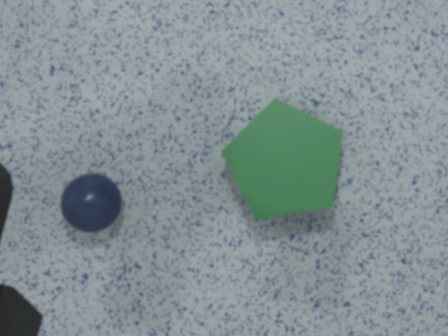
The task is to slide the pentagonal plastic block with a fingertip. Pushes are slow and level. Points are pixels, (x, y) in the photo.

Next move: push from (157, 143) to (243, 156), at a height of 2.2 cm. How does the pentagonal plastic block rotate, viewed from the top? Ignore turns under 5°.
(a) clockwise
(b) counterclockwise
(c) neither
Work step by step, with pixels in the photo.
In the photo, it goes mostly right.
The center of mass is at (285, 163).
The push's line passes through the center of mass.
Pushing right, through the center of mass, slides it with almost no turn.
Answer: c
